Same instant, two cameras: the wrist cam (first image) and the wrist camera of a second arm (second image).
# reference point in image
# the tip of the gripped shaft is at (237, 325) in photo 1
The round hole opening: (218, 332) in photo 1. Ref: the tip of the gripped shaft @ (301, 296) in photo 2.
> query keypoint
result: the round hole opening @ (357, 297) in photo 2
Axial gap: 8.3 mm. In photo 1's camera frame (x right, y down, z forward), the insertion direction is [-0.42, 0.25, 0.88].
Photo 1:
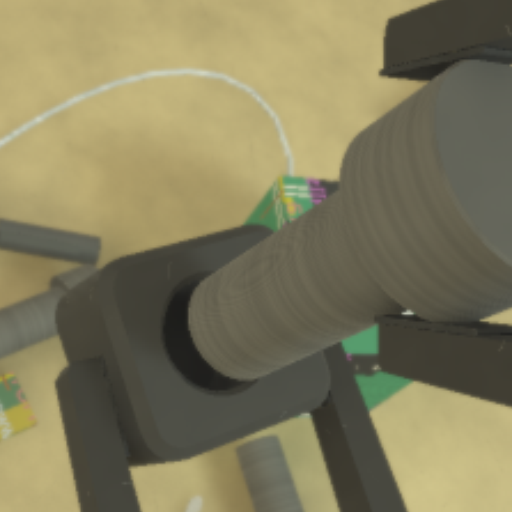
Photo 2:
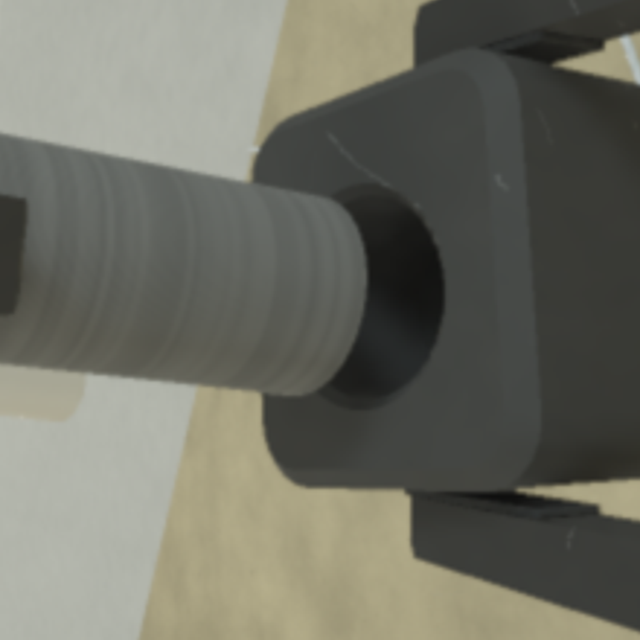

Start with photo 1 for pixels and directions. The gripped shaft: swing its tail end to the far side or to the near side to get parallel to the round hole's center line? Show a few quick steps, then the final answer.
Leading end at (237, 325)
50 mm back along its center line: (417, 225)
If it were straight, that would be at (404, 261)
The difference has a component of 28.0 px to the far side
At about 5.21 px/mm, that's 28.0 / 5.21 = 5.4 mm
Its tail end leans asin(5.4 / 50) = 6° that way, so its leading end points to the near side
So: near side
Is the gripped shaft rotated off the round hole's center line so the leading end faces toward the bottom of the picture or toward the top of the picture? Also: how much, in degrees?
down, 5 deg
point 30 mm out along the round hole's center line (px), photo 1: (299, 301)
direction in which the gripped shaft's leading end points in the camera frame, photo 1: [-0.47, 0.35, 0.81]
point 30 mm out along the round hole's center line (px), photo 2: (133, 286)
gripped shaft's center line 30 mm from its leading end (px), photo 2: (47, 257)
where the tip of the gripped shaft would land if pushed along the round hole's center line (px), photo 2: (357, 298)
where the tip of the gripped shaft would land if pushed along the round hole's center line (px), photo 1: (217, 332)
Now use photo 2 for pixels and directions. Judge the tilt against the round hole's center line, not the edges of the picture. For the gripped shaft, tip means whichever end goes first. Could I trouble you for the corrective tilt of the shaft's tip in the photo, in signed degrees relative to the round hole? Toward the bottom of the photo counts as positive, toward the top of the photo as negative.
-5°
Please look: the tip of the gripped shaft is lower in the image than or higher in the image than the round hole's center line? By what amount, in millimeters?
lower, 0.2 mm
